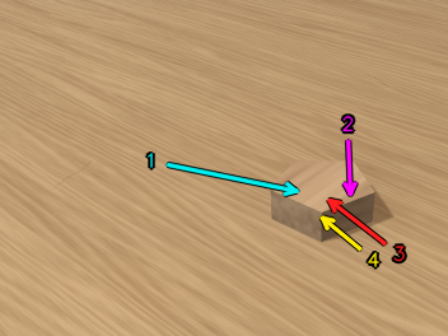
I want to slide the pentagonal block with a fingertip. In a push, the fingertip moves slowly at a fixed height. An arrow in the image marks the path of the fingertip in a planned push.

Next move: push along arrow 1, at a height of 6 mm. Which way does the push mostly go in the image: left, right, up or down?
right

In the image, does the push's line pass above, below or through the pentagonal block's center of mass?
Through it

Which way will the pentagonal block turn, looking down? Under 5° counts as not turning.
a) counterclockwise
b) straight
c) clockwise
b
